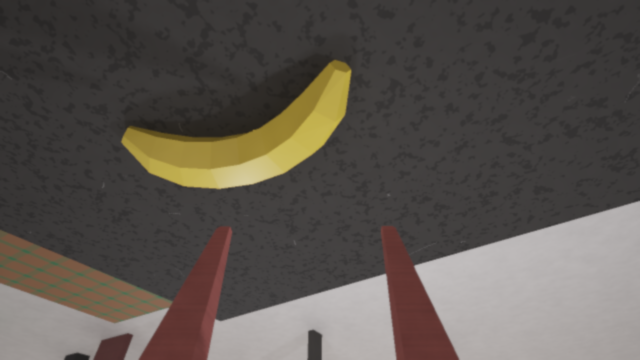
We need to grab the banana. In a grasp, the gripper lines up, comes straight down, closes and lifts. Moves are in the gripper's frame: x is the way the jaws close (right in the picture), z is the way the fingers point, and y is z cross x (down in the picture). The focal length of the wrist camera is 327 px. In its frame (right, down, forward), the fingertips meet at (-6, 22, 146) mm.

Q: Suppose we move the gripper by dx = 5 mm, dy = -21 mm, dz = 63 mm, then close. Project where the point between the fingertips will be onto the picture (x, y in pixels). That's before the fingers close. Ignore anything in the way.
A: (318, 107)

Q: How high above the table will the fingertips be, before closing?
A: 13 mm

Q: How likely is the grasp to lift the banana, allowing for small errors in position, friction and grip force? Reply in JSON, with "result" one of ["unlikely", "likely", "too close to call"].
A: {"result": "unlikely"}

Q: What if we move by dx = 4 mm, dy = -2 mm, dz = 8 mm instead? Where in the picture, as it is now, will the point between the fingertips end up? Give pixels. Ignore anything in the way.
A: (315, 212)

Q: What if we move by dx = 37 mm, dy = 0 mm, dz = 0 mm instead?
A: (389, 228)

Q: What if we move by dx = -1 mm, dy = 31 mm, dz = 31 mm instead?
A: (309, 214)

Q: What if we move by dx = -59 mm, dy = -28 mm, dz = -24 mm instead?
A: (123, 240)

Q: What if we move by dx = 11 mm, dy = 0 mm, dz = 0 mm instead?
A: (331, 228)

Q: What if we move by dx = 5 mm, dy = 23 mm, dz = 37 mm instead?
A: (320, 198)

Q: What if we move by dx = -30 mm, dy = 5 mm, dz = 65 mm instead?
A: (260, 142)
